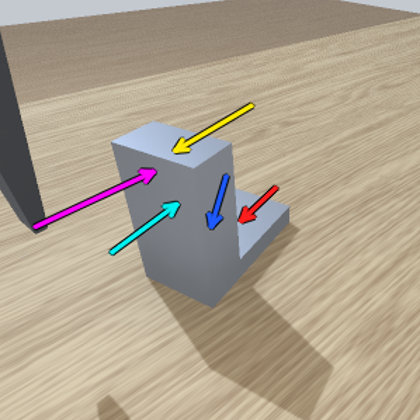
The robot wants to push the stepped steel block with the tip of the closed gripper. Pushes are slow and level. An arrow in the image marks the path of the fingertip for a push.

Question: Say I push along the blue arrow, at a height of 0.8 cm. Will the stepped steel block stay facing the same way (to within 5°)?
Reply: No.
